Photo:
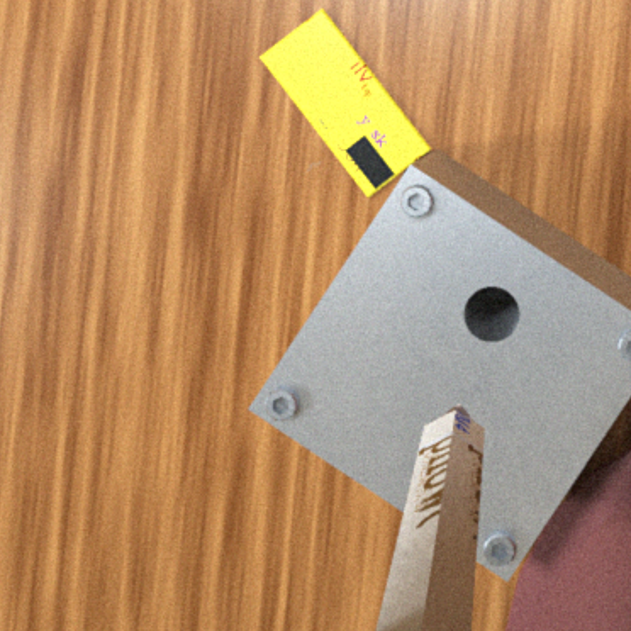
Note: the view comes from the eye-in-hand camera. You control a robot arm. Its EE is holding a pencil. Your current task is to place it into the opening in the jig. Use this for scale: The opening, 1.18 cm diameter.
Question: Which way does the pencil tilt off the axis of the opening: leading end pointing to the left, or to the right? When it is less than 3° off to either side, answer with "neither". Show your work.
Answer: Leading end at (459, 407)
30 mm back along its center line: (438, 546)
If it were straight, that would be at (413, 545)
The difference has a component of 24.3 px to the right
At about 11.97 px/mm, that's 24.3 / 11.97 = 2.0 mm
Its tail end leans asin(2.0 / 30) = 4° that way, so its leading end points to the left
Answer: Left
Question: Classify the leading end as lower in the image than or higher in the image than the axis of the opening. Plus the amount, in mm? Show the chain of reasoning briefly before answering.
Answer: Leading end at (459, 407), opening at (491, 314)
Gap along the axis ≈ 81.6 mm
Pushed straight in, it lands at (507, 259)
Its miss has a component of 55.0 px toward the top of the picture
Scale that way ≈ 4.71 px/mm
Offset = 55.0 / 4.71 = 11.7 mm
Answer: 11.7 mm higher
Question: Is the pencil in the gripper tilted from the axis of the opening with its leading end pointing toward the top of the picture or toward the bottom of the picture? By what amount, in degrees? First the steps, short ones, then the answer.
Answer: Leading end at (459, 407)
30 mm back along its center line: (438, 546)
If it were straight, that would be at (413, 545)
The difference has a component of 1.7 px toward the bottom of the picture
At about 11.99 px/mm, that's 1.7 / 11.99 = 0.1 mm
Its tail end leans asin(0.1 / 30) = 0° that way
Answer: 0°
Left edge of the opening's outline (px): (464, 314)
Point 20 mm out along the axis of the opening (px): (482, 343)
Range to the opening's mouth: 19.2 cm
